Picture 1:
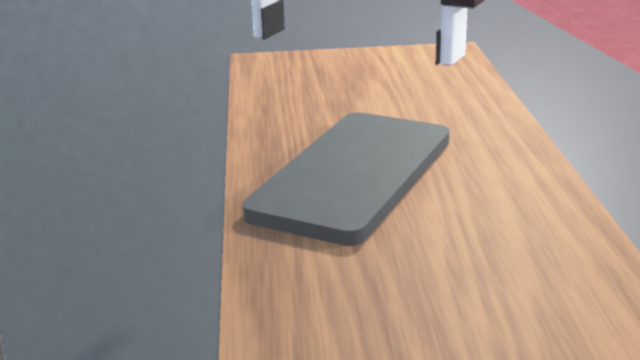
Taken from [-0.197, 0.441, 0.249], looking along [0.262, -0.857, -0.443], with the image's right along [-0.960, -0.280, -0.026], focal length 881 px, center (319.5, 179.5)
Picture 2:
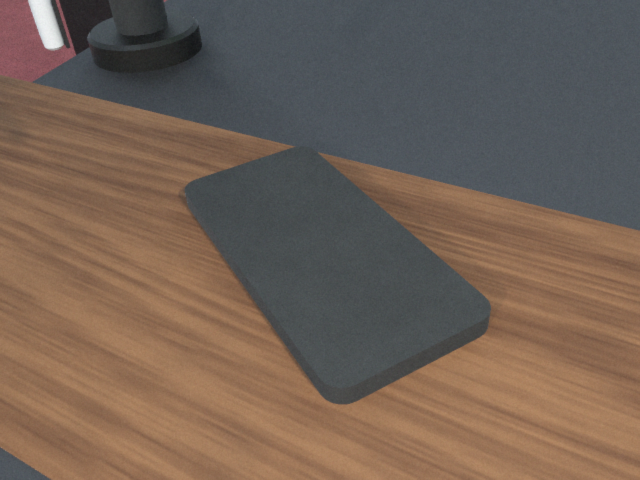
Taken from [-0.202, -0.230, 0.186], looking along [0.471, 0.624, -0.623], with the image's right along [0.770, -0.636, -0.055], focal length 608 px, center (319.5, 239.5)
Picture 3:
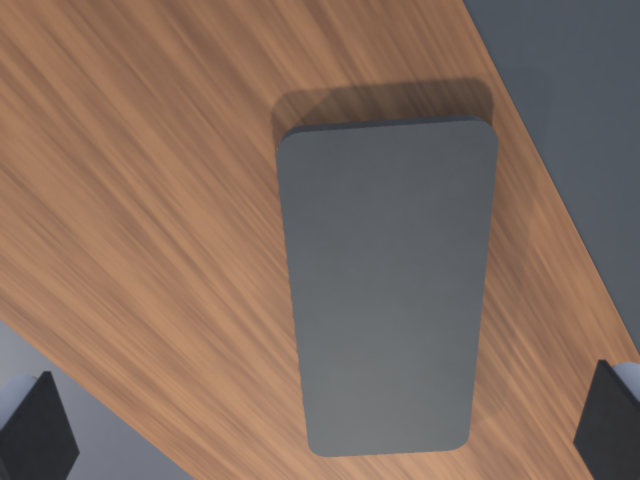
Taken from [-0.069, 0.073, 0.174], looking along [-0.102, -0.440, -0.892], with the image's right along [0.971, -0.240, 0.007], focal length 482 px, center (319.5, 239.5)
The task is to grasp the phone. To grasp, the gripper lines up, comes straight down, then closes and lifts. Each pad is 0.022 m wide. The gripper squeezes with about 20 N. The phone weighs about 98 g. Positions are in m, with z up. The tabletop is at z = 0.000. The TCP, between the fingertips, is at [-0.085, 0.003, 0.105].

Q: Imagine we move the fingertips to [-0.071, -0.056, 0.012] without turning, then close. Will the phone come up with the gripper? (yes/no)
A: no

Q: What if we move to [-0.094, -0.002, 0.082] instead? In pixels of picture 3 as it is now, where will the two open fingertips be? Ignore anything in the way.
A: [85, 361] and [497, 352]
